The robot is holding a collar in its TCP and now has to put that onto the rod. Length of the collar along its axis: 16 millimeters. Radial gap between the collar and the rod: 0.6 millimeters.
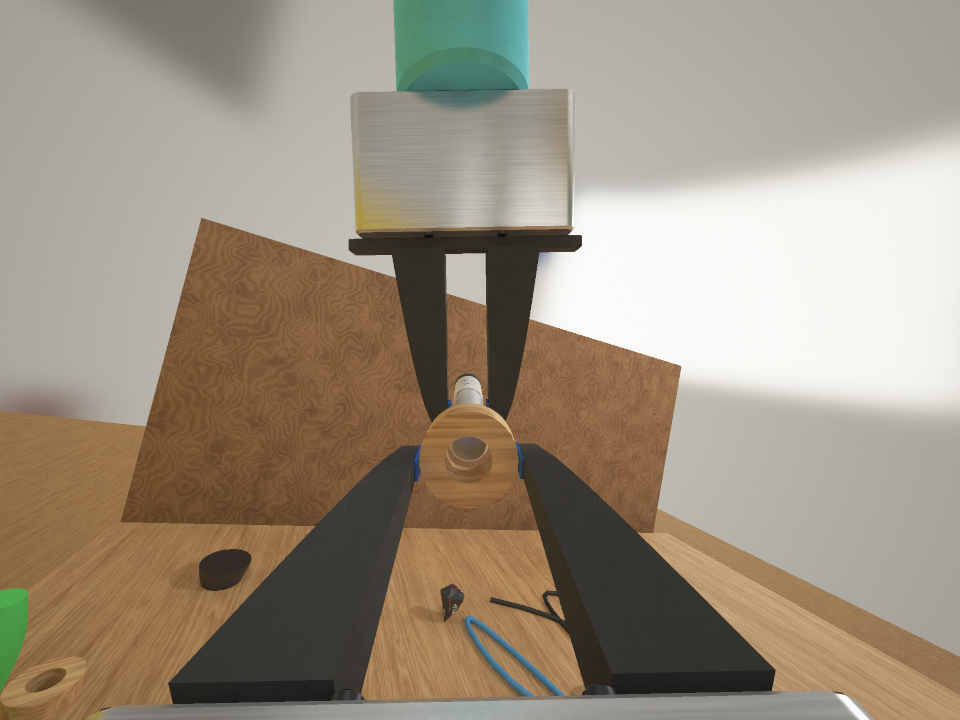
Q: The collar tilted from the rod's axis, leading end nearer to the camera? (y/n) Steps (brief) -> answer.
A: If it were straight, the collar would be seen about 26° from end-on
It's seen about 19° from end-on
Its back end leans 26 - 19 = 7° nearer to the camera, so its leading end points further from the camera
Final answer: No
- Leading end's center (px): (469, 446)
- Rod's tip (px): (469, 444)
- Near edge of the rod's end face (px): (468, 428)
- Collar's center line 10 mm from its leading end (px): (468, 455)
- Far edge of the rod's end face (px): (469, 460)
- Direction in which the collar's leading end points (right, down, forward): [0.02, -0.07, 1.00]
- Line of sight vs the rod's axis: 25 deg
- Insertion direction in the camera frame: [-0.01, -0.18, 0.98]
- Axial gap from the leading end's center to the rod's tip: 2.4 mm
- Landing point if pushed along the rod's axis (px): (469, 444)
